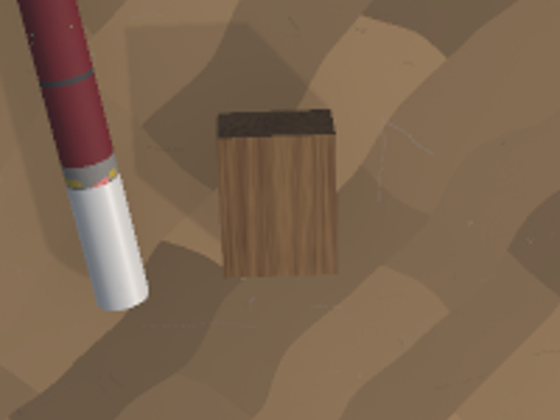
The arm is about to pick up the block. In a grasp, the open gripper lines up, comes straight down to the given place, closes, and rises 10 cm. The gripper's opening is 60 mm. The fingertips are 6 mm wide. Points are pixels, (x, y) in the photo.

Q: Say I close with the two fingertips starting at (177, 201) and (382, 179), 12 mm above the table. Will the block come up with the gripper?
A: Yes
